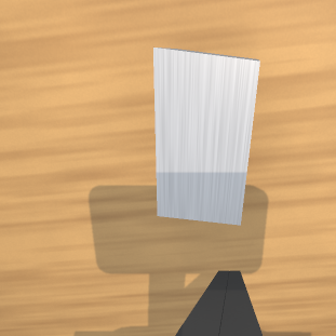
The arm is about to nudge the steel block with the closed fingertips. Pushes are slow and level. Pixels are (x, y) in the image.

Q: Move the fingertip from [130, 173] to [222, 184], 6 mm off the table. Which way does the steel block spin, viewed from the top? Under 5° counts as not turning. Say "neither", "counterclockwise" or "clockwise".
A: counterclockwise
